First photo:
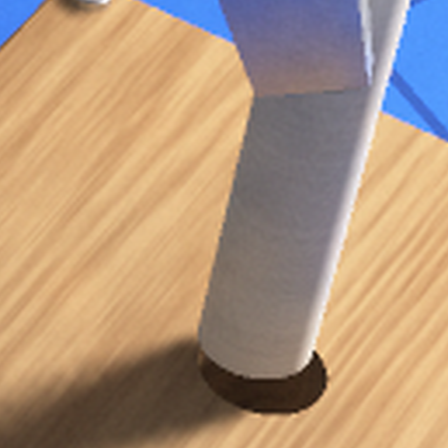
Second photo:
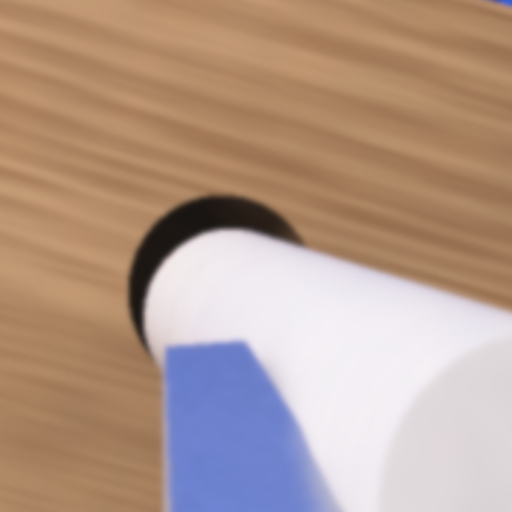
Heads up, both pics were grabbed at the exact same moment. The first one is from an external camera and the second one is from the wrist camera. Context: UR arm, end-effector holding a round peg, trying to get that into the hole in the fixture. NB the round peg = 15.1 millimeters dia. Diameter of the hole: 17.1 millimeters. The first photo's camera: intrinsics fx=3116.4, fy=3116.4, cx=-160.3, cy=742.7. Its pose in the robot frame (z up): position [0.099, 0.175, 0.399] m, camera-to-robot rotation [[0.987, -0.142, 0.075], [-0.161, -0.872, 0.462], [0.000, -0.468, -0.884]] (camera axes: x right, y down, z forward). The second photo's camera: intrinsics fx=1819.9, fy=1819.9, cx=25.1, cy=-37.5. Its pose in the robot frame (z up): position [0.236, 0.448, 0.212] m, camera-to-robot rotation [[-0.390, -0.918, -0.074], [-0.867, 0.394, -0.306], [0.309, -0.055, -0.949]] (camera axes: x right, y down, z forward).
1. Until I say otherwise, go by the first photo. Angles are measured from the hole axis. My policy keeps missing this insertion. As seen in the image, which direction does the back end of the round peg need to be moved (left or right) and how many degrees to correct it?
Right, 2 degrees

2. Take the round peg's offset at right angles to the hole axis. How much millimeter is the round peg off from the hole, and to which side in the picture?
2 mm to the left

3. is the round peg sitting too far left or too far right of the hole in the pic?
too far left

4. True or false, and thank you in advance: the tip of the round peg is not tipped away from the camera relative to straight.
True

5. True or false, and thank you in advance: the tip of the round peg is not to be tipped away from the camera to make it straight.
False
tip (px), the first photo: (255, 339)
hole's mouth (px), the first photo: (262, 368)
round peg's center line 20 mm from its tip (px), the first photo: (286, 218)
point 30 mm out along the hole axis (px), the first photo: (317, 192)
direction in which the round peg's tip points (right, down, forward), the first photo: [-0.09, 0.66, 0.75]
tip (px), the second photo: (232, 318)
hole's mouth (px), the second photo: (223, 291)
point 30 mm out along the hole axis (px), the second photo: (308, 316)
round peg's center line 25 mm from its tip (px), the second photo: (293, 355)
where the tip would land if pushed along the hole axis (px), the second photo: (222, 315)
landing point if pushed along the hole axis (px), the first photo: (247, 363)
